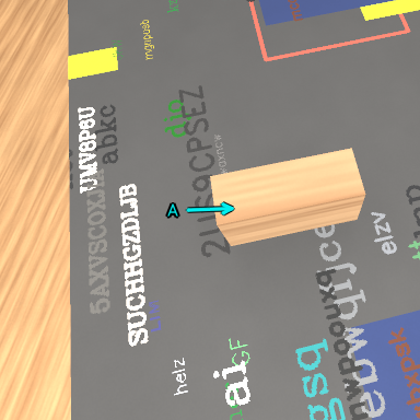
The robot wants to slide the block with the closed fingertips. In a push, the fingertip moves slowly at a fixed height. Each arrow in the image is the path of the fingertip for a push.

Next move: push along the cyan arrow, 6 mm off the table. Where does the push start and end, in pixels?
From (188, 210) to (231, 208)

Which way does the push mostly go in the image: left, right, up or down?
right

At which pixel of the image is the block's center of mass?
(288, 199)

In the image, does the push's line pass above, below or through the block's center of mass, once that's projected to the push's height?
Through it

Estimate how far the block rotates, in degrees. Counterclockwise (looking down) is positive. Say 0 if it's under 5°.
0
